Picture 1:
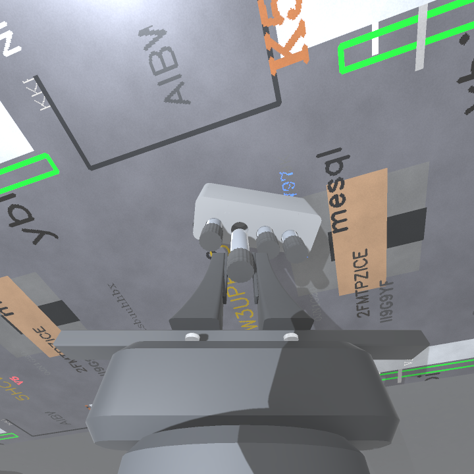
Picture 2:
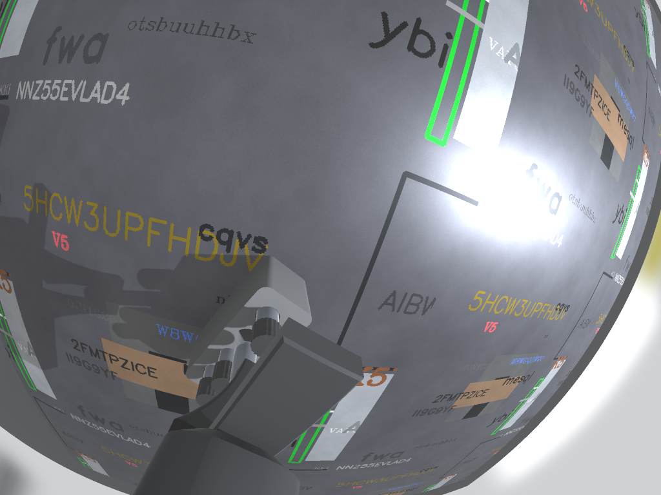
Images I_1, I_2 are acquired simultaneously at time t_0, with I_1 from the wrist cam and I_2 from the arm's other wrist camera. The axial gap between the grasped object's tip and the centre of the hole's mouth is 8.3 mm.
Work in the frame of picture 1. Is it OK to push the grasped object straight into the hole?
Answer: Yes. It's lined up and straight, so guide it straight in.
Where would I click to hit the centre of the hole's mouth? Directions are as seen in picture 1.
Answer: x=239, y=229
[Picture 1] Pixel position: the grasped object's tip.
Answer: x=239, y=235
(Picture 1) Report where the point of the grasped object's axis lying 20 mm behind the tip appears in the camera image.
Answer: x=239, y=252
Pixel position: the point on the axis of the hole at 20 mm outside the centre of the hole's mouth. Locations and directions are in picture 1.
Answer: x=239, y=244
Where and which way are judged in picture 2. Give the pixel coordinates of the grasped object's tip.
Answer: x=245, y=348
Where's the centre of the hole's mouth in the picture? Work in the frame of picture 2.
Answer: x=247, y=337
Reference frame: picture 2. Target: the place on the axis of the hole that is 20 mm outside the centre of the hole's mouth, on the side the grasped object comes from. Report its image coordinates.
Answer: x=244, y=366
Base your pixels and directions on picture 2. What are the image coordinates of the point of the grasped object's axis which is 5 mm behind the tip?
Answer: x=245, y=355
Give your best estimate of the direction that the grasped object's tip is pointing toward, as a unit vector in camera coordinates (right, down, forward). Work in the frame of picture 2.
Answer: [-0.18, -0.37, 0.91]
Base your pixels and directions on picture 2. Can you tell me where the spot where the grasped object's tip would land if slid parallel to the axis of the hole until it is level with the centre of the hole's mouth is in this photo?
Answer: x=247, y=337
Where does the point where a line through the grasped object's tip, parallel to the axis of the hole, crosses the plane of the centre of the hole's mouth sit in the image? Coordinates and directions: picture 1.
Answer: x=239, y=229
